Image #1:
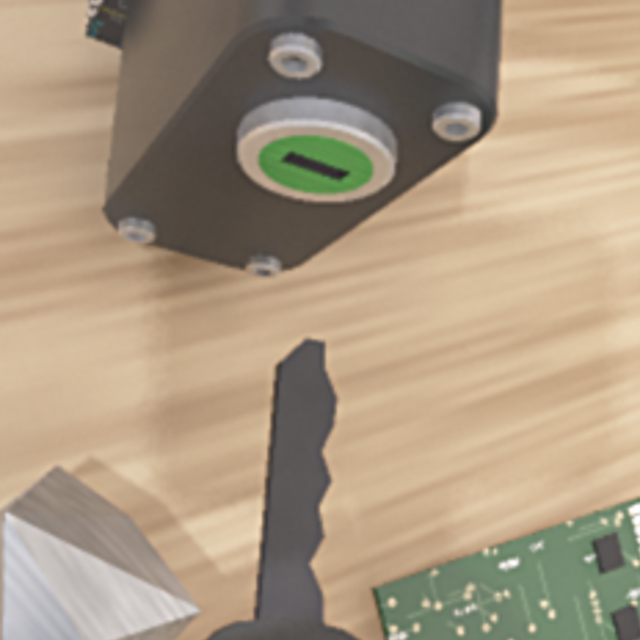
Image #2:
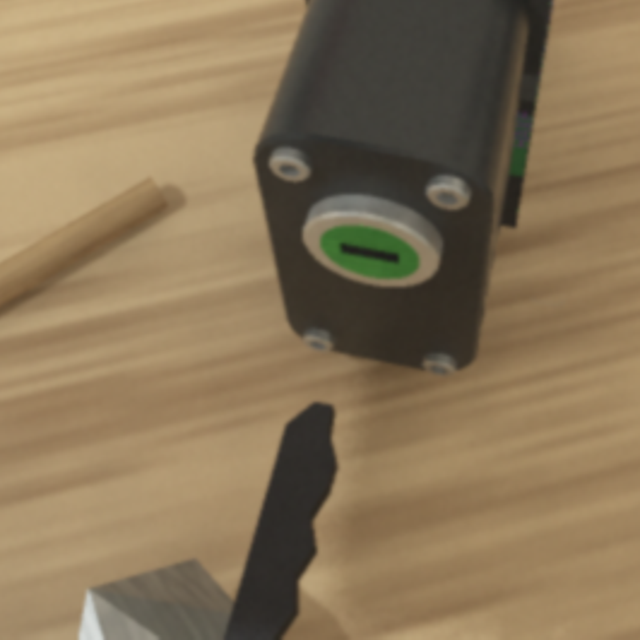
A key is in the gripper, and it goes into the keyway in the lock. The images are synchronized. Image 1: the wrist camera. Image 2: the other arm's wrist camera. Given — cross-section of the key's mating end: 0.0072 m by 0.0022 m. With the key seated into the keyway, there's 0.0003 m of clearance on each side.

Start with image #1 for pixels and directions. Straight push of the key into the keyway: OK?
Not yet. Roll the key 8 degrees clockwise, as seen from its tail end. Shift the key 1 mm left and 2 mm away from the camera. Then push it straight in.
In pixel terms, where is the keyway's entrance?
(315, 166)
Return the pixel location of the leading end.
(312, 342)
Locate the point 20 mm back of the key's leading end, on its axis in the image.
(297, 526)
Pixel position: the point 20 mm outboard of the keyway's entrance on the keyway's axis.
(302, 335)
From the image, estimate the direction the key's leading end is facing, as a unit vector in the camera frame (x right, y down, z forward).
[0.07, -0.98, 0.17]
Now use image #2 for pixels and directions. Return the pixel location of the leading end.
(325, 406)
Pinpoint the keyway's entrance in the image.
(369, 252)
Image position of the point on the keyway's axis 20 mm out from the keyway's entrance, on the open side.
(330, 403)
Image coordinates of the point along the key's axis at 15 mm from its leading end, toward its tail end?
(288, 545)
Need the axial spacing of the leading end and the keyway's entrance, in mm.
21
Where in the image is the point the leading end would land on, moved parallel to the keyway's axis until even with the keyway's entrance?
(368, 242)
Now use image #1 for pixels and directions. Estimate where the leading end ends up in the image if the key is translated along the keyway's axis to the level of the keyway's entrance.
(327, 156)
